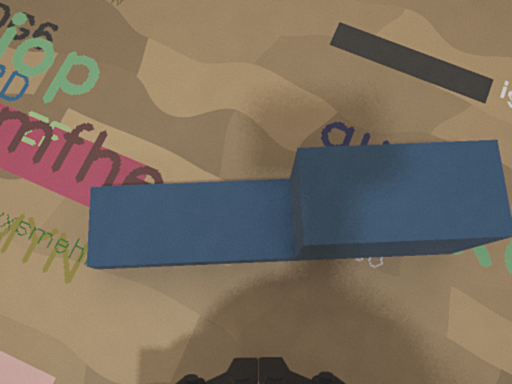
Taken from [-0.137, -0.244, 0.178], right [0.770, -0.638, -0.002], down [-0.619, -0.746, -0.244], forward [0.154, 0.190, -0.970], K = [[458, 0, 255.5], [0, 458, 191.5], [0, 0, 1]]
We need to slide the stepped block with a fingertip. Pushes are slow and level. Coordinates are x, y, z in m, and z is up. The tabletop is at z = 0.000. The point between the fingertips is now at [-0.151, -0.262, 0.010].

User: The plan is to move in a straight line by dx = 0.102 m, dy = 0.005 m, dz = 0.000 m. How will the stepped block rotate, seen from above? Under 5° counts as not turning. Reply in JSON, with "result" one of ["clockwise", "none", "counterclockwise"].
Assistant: {"result": "counterclockwise"}

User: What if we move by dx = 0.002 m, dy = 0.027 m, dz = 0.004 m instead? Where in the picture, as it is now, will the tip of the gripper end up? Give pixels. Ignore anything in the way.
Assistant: [214, 309]

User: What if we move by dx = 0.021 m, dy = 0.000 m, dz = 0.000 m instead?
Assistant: [304, 335]

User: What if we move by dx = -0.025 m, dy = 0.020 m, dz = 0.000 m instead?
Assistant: [165, 378]
